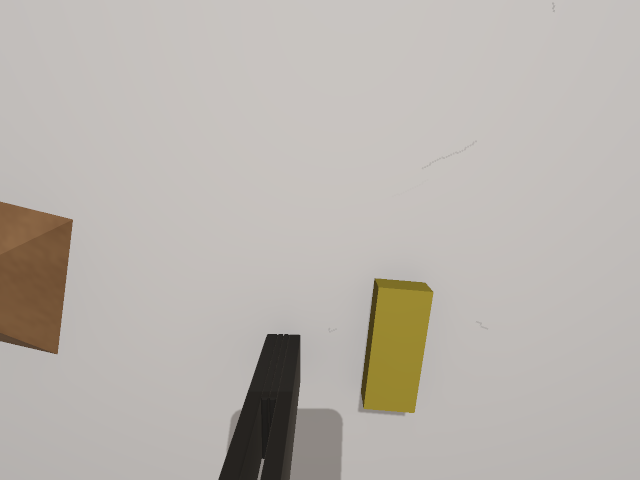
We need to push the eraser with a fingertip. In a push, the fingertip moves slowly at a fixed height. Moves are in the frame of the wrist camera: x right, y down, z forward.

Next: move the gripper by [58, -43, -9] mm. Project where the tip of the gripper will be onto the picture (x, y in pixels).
[436, 251]

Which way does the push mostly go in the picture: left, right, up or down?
right

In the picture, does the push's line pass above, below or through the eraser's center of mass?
Above it

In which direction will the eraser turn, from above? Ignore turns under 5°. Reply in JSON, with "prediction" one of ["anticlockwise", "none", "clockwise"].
{"prediction": "clockwise"}
